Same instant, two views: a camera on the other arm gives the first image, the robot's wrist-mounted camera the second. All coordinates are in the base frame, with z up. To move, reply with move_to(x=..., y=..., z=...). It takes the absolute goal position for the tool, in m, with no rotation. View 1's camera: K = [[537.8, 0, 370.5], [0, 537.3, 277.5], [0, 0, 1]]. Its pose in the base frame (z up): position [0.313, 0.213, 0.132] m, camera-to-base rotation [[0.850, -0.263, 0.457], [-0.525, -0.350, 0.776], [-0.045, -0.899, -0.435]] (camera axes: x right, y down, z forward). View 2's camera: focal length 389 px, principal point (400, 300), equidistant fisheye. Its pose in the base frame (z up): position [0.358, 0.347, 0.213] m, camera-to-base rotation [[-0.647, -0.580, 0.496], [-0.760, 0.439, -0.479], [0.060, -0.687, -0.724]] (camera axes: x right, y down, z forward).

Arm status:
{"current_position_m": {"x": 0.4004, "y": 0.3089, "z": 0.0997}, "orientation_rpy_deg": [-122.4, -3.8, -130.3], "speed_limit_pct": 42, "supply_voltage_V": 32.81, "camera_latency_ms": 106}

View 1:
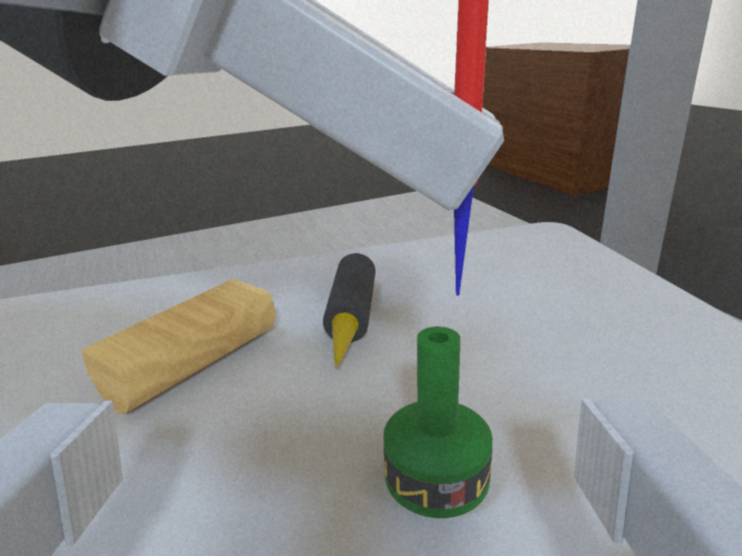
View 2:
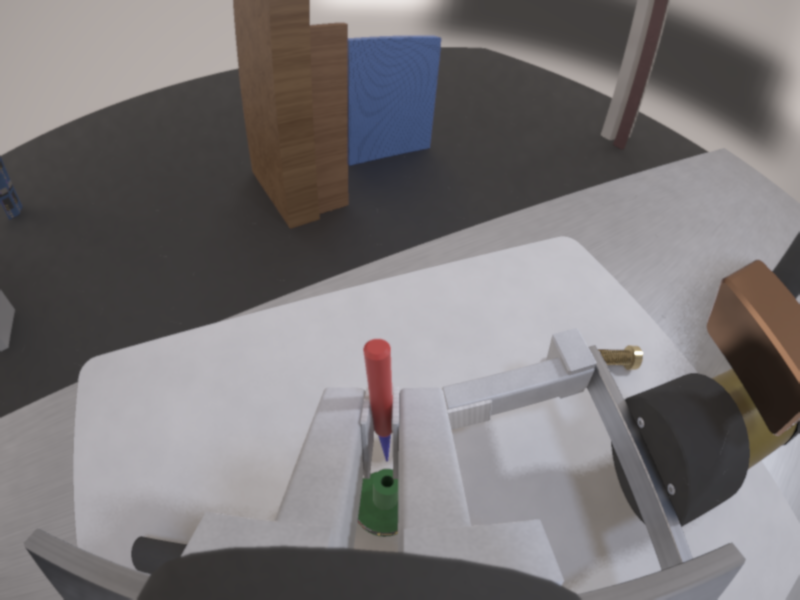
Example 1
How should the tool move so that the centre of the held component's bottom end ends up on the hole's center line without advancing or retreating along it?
move_to(x=0.3963, y=0.3116, z=0.0997)
